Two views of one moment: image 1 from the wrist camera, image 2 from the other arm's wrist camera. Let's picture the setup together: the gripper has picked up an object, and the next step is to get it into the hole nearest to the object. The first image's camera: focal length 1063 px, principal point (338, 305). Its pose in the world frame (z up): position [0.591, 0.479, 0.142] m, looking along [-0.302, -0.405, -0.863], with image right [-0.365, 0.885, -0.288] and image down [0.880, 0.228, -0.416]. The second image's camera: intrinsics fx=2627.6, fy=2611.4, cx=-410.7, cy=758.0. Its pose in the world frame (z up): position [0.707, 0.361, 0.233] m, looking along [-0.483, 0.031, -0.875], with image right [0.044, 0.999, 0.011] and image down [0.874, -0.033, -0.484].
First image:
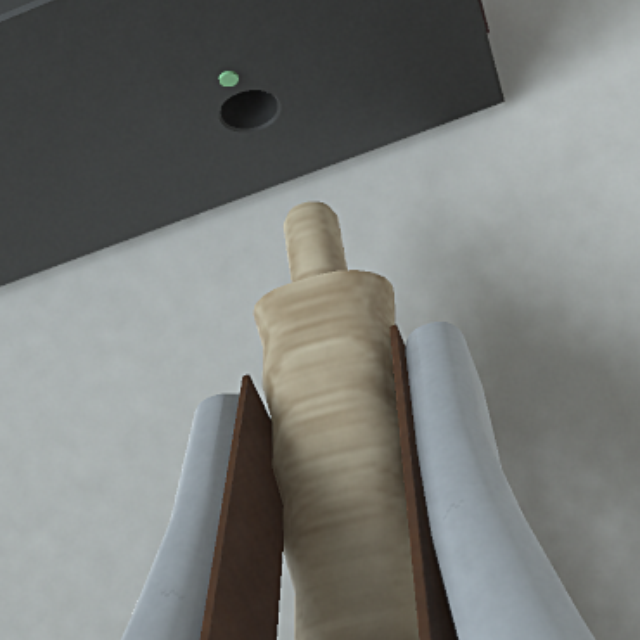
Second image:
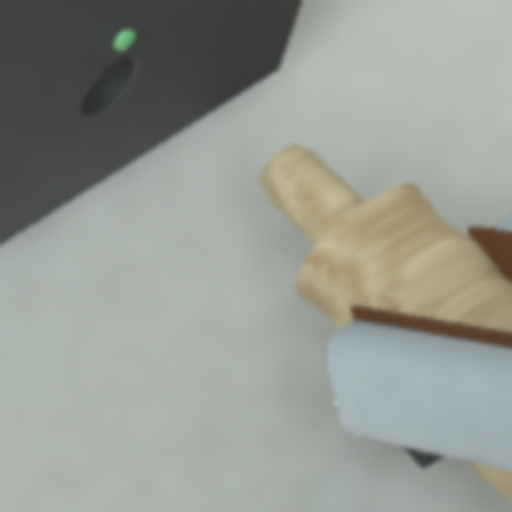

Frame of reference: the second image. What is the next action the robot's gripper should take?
Tilt the object's back end 3.3 degrees up in the image and 2.3 degrees farther from the camera, pivoting on its leading end. Move the object 0.45 cm down in the image and 0.10 cm closer to the camera. Then push it straight in.
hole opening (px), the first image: (250, 111)
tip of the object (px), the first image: (309, 213)
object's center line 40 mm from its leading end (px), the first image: (374, 616)
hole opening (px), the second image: (110, 88)
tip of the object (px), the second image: (279, 164)
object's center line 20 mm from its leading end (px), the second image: (432, 314)
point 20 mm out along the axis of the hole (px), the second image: (265, 223)
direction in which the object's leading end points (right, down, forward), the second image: [-0.55, -0.73, 0.39]
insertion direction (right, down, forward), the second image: [-0.61, -0.70, 0.38]
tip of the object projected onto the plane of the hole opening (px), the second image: (147, 52)
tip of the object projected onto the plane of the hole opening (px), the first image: (278, 87)

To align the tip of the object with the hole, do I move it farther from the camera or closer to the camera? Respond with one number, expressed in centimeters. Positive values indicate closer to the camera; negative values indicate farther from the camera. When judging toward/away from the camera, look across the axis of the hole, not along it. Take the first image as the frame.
-0.28

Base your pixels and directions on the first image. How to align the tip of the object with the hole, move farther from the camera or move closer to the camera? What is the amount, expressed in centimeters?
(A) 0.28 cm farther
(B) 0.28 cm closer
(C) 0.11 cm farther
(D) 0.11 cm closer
A
